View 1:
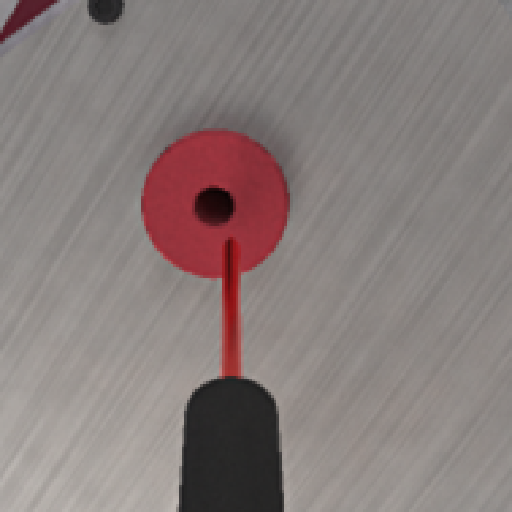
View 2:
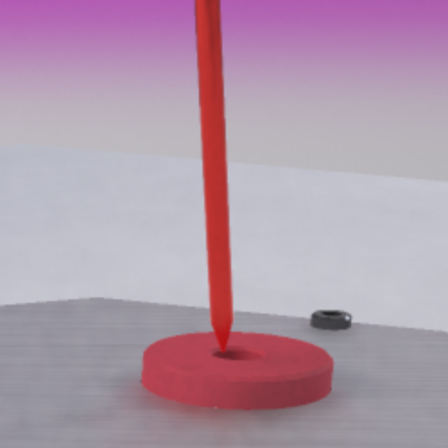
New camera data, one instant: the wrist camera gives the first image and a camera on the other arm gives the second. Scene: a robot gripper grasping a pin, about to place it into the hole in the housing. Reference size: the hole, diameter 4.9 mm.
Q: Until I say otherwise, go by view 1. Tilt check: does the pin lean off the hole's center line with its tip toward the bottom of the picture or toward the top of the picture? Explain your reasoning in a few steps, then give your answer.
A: Tip at x=231, y=237
50 mm back along its center line: x=231, y=478
If it were straight, that would be at x=191, y=368
The difference has a component of 114.5 px toward the bottom of the picture
At about 11.49 px/mm, that's 114.5 / 11.49 = 10.0 mm
Its tail end leans asin(10.0 / 50) = 12° that way, so its tip points toward the top of the picture
=> Up
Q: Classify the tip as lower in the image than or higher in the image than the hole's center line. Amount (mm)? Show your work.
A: Tip at x=231, y=237, hole at x=214, y=206
Gap along the axis ≈ 1.1 mm
Pushed straight in, it lands at x=231, y=235
Its miss has a component of 28.3 px toward the bottom of the picture
Scale that way ≈ 8.02 px/mm
Offset = 28.3 / 8.02 = 3.5 mm
=> Lower, 3.5 mm
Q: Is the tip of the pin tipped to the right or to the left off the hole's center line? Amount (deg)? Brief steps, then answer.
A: Tip at x=231, y=237
50 mm back along its center line: x=231, y=478
If it were straight, that would be at x=191, y=368
The difference has a component of 38.6 px to the right
At about 12.41 px/mm, that's 38.6 / 12.41 = 3.1 mm
Its tail end leans asin(3.1 / 50) = 4° that way, so its tip points to the left
=> Left, 4 deg
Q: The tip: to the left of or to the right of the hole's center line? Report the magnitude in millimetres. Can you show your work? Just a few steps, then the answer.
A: Tip at x=231, y=237, hole at x=214, y=206
Gap along the axis ≈ 1.1 mm
Pushed straight in, it lands at x=231, y=235
Its miss has a component of 17.5 px to the right
Scale that way ≈ 8.12 px/mm
Offset = 17.5 / 8.12 = 2.2 mm
=> Right, 2.2 mm
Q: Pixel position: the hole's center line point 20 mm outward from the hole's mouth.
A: x=199, y=241
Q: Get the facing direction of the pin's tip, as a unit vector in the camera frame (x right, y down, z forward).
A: [0.00, -0.29, 0.96]
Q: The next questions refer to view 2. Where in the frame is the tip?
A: x=223, y=351
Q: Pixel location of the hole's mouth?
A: x=237, y=352
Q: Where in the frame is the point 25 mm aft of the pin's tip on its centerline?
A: x=211, y=92
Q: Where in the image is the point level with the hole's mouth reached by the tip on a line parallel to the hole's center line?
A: x=222, y=362
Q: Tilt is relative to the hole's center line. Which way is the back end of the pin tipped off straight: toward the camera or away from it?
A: The back end is tipped toward the camera.
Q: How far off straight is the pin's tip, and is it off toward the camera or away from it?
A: 10°, away from the camera
